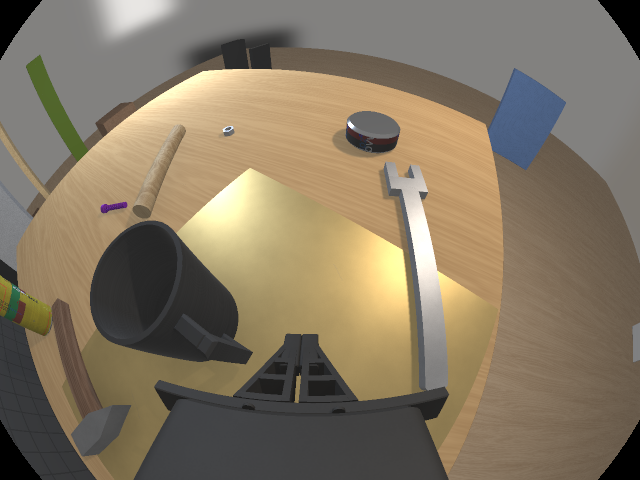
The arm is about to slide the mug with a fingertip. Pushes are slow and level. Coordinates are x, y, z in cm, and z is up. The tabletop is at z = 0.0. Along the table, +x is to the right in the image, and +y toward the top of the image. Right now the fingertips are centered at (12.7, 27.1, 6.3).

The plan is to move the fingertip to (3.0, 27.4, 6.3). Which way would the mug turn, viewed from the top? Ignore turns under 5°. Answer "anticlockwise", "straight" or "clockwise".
clockwise
